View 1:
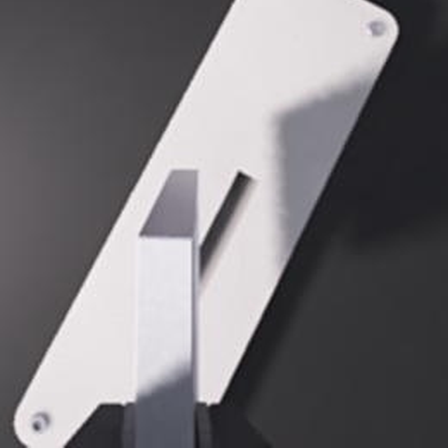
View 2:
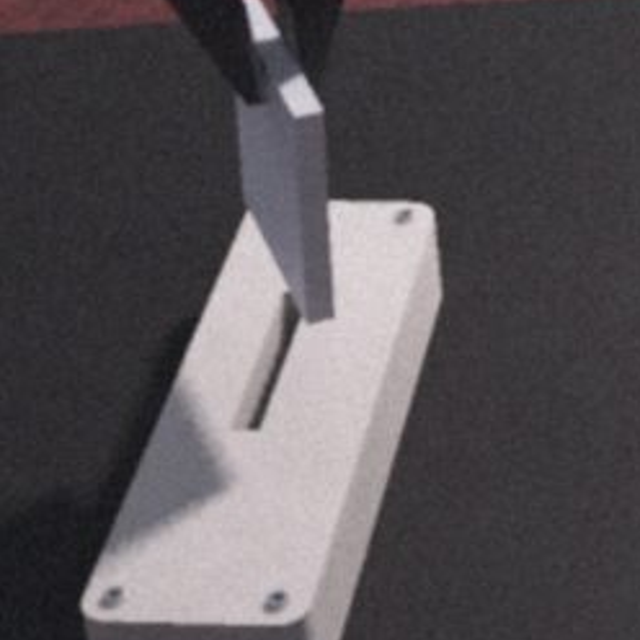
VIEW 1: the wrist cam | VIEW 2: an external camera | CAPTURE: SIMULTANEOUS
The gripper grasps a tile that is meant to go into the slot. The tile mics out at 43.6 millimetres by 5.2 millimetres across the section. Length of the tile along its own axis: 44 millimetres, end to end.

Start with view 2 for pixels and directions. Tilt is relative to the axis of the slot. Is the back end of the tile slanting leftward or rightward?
It slants rightward.
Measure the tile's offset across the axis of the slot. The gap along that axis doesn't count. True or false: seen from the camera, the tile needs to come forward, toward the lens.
False
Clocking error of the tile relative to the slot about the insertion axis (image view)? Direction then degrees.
CCW 28.0 deg
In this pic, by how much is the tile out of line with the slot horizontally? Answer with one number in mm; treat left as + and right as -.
-5 mm
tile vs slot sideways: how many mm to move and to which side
5 mm, left
